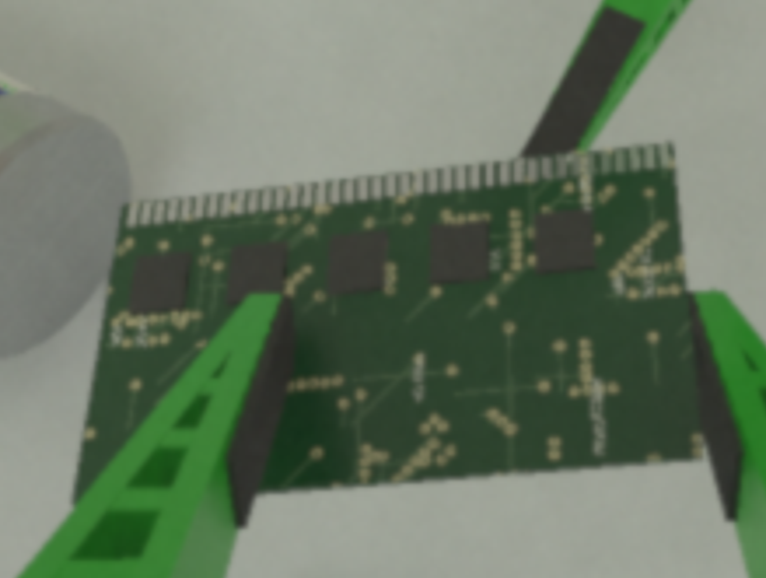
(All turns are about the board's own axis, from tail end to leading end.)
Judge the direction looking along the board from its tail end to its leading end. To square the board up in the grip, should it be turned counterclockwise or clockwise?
Clockwise
